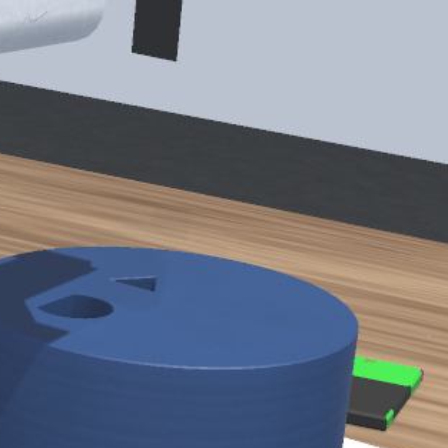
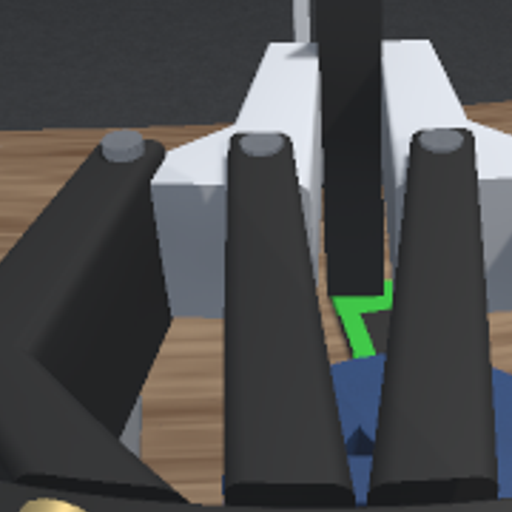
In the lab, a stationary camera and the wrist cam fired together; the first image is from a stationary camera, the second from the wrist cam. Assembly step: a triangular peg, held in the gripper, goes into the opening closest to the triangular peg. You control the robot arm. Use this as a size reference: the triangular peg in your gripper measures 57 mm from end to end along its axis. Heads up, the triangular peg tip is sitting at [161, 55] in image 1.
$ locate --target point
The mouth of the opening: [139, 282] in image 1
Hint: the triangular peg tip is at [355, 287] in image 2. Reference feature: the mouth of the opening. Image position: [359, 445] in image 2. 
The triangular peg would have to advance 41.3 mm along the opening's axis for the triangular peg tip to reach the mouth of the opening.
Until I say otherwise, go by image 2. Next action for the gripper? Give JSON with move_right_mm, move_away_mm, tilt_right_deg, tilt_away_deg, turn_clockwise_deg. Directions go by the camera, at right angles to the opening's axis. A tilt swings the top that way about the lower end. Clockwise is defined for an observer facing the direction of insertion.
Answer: {"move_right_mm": 0.0, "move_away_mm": 0.0, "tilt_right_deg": 0, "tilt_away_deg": 0, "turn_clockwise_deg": 0}
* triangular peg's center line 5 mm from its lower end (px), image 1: [164, 27]
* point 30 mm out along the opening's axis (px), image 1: [155, 119]
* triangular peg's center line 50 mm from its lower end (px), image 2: [348, 4]
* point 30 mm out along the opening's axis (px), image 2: [356, 336]
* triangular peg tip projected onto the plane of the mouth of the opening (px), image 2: [359, 445]
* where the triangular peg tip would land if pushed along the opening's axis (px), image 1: [139, 282]
